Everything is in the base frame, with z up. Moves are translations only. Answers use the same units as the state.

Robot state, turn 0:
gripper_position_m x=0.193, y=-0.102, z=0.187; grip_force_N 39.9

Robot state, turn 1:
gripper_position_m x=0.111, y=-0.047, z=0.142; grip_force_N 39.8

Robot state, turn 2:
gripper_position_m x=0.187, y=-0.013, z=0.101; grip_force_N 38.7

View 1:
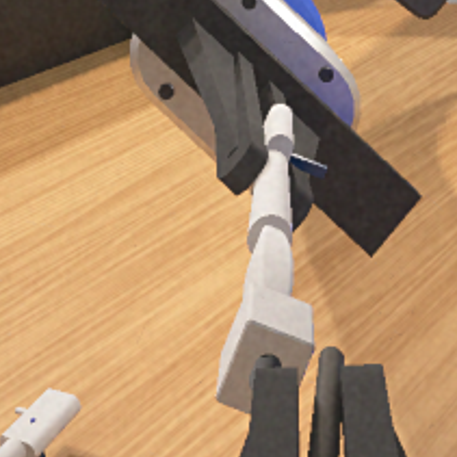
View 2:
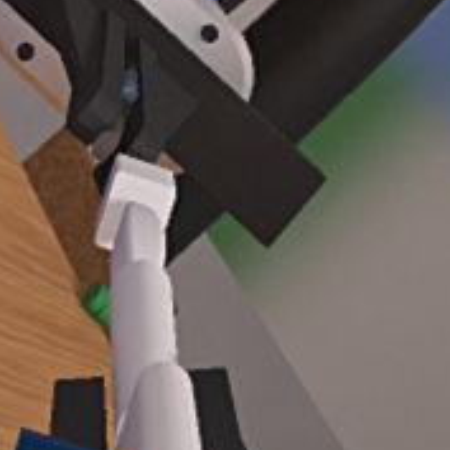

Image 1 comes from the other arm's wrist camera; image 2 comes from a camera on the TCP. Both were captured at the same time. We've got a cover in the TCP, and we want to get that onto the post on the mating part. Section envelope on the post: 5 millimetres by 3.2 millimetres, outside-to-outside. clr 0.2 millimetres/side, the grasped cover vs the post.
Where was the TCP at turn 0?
x=0.193, y=-0.102, z=0.187

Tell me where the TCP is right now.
x=0.187, y=-0.013, z=0.101
